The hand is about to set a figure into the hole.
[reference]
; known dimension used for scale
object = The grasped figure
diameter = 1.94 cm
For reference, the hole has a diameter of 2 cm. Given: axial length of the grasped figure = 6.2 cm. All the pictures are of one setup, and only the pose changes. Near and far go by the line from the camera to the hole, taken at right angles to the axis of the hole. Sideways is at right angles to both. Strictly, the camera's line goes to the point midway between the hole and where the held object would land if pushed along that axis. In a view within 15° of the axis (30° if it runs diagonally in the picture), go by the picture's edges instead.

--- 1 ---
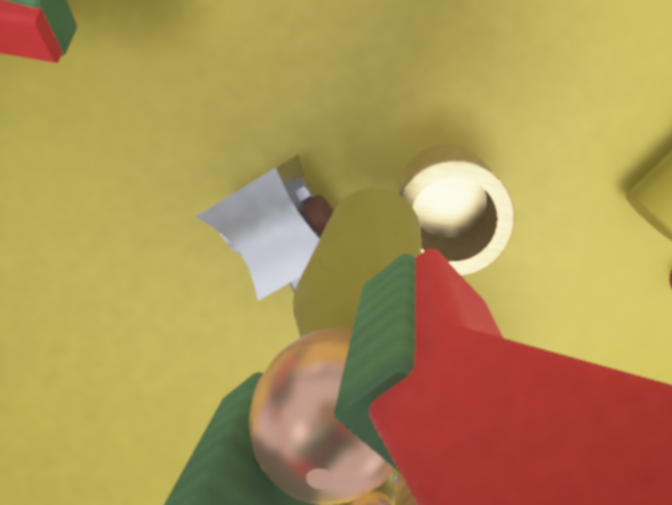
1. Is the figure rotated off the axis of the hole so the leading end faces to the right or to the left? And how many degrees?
0°
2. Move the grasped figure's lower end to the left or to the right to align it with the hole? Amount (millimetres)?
17.3 mm right
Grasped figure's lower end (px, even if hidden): [375, 230]
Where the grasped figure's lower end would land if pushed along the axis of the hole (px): [377, 222]

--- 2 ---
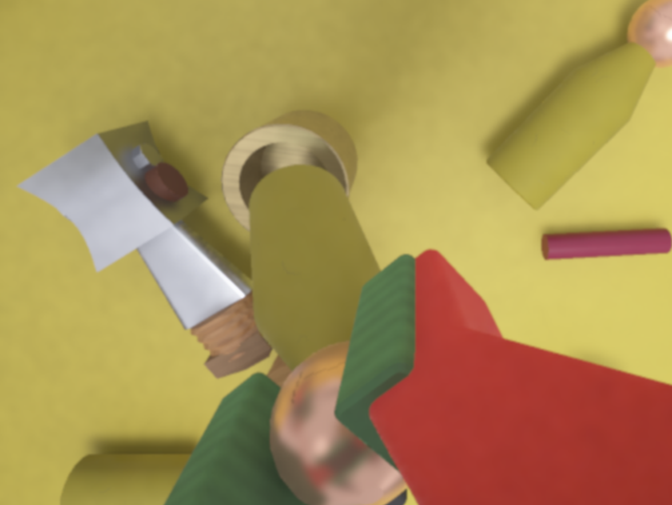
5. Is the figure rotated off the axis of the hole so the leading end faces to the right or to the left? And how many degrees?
16° left
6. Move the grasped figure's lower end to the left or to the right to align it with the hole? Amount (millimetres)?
4.9 mm left
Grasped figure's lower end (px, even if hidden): [299, 208]
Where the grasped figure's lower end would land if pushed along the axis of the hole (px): [308, 194]

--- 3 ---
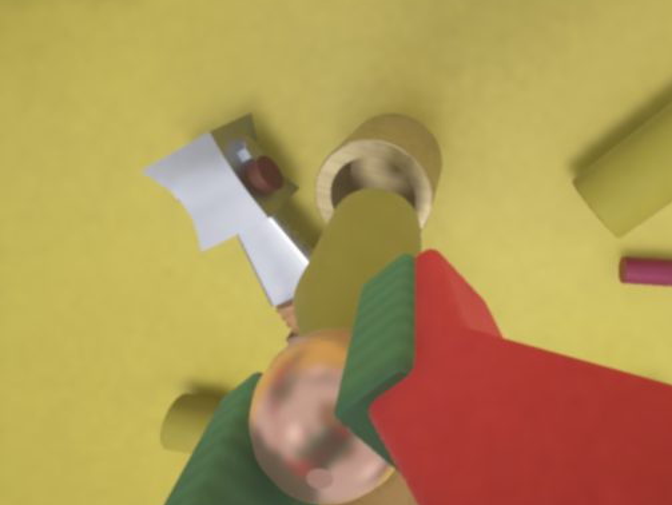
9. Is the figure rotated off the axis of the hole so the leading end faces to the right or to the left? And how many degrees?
4° left
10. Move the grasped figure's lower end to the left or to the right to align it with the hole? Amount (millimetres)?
3.9 mm left
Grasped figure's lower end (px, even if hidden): [375, 230]
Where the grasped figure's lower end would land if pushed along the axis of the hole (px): [384, 212]

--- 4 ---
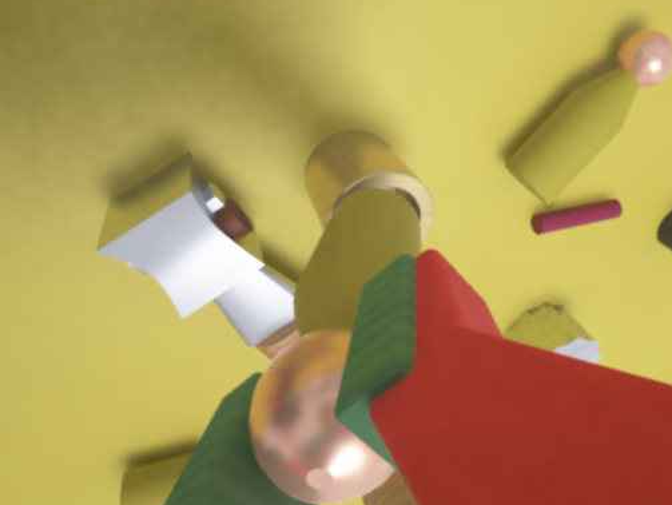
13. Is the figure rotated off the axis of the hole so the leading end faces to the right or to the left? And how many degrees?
14° right
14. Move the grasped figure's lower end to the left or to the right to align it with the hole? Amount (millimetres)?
2.4 mm right
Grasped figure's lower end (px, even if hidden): [375, 230]
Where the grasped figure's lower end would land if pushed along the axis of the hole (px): [359, 204]

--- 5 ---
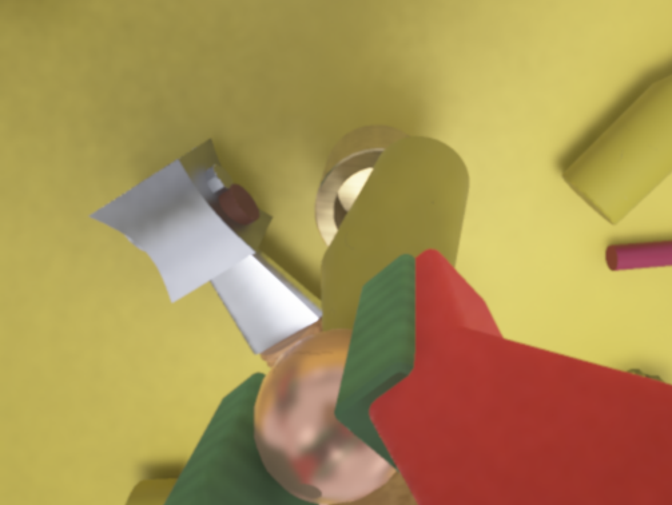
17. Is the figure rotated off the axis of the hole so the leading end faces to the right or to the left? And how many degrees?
18° right
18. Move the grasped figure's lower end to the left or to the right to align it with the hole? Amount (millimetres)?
9.8 mm left
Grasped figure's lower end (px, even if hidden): [422, 180]
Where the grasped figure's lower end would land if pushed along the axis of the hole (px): [420, 175]

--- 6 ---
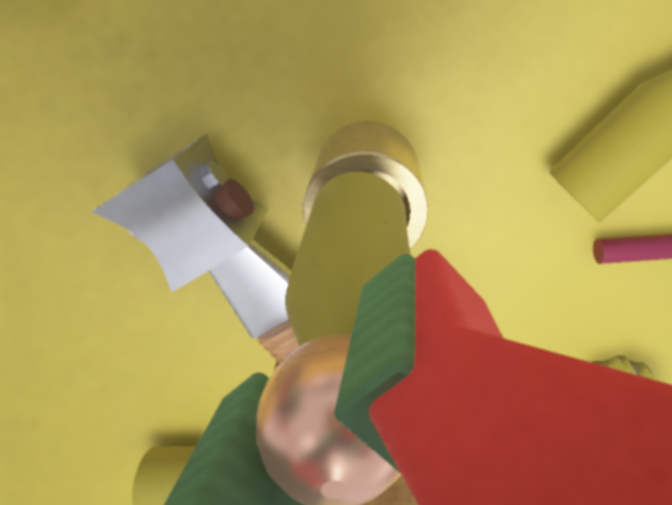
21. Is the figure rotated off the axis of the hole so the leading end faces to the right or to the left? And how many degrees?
0°
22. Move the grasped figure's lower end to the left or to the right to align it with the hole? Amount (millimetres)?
1.4 mm right
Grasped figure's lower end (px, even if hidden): [359, 214]
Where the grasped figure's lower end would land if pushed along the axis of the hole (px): [360, 205]

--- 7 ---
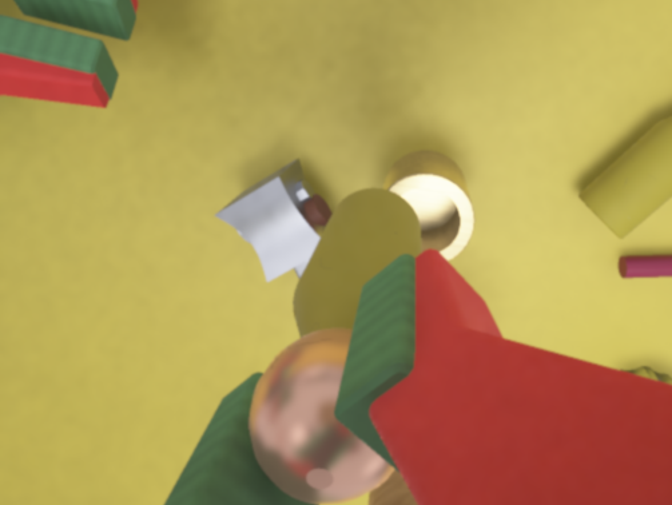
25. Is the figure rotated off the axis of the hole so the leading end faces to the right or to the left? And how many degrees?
1° left
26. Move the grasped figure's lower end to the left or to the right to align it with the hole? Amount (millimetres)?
11.5 mm right
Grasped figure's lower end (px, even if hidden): [375, 230]
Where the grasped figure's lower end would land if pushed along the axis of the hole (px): [386, 190]

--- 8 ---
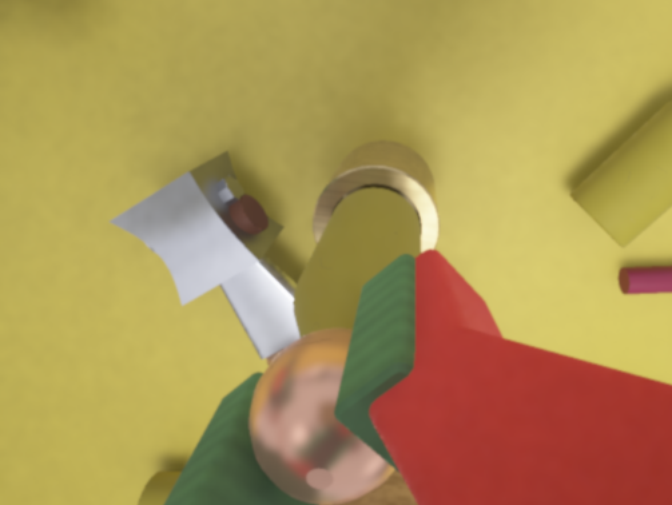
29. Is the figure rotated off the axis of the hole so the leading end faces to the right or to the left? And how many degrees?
0°
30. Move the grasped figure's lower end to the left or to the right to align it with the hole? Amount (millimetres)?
0.0 mm
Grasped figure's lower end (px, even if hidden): [375, 230]
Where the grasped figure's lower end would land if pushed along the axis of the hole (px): [376, 228]
